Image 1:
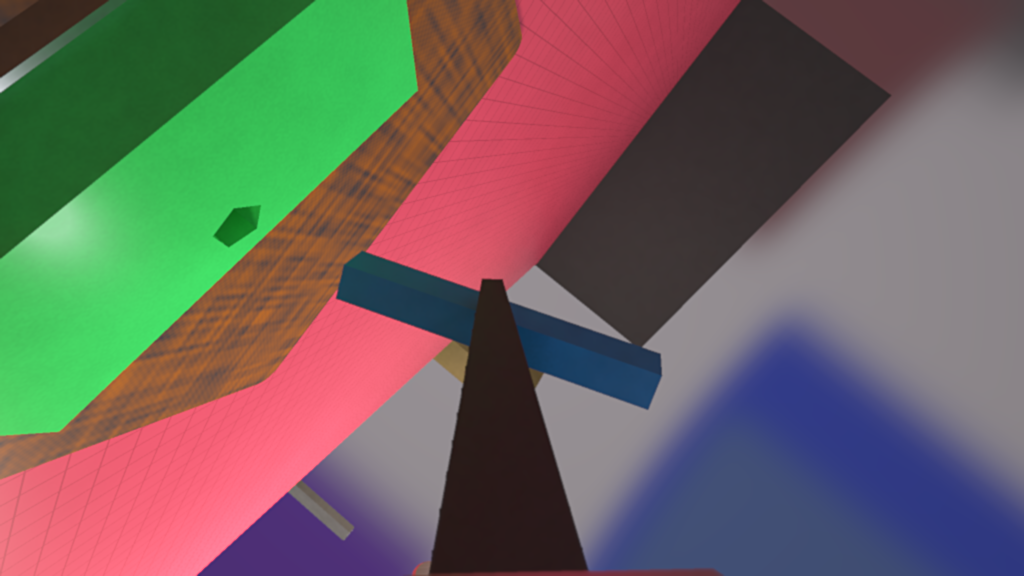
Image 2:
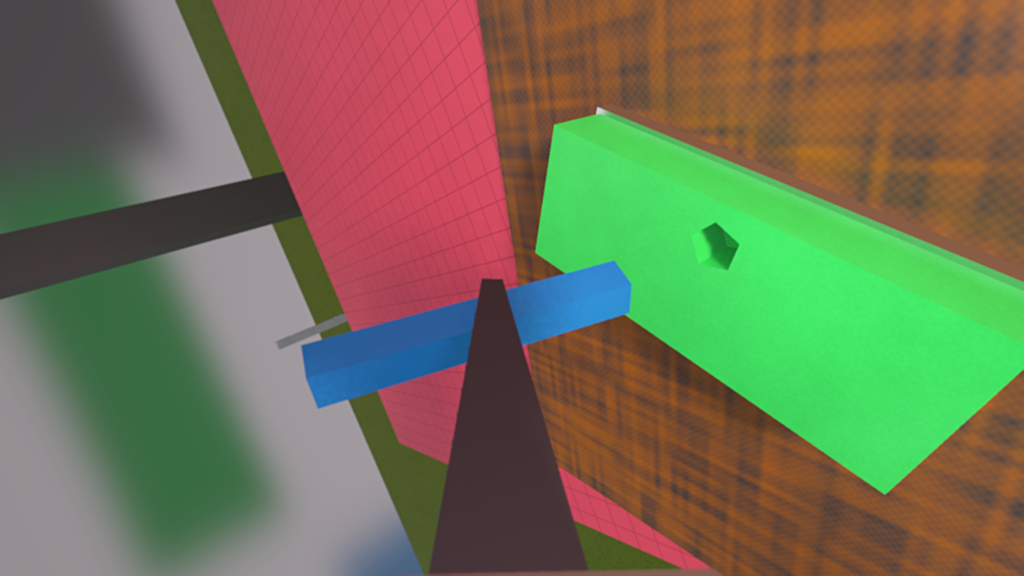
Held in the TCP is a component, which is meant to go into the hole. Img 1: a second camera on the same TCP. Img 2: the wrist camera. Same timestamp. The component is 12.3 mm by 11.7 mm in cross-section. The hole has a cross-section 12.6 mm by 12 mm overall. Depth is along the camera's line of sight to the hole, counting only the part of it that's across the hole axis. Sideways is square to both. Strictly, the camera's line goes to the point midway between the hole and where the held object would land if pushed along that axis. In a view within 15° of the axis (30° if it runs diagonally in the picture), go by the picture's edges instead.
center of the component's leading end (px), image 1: (351, 278)
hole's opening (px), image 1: (239, 225)
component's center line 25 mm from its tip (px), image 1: (458, 315)
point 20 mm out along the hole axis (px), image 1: (304, 280)
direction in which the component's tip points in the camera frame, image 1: [-0.94, -0.32, 0.08]
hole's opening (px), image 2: (714, 247)
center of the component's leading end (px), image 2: (617, 287)
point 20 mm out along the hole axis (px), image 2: (669, 274)
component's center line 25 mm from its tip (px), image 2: (517, 316)
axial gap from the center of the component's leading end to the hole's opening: 28.6 mm
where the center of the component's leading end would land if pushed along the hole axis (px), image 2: (685, 248)
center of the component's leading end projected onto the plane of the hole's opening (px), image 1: (254, 196)

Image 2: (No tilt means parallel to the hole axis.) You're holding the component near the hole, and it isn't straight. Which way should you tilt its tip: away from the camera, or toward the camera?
away

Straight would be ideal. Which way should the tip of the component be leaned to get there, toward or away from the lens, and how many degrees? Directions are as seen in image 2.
Away from the lens, 16°

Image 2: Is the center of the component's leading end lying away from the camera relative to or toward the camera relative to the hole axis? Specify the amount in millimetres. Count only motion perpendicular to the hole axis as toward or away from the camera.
away, 7.2 mm

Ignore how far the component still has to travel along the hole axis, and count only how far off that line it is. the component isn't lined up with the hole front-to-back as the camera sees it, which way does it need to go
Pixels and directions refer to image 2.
forward, toward the camera

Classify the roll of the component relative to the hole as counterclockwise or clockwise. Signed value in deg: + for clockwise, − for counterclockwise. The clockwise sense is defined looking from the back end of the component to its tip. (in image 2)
-10

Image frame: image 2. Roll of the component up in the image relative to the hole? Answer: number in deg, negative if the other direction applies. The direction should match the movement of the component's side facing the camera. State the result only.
10
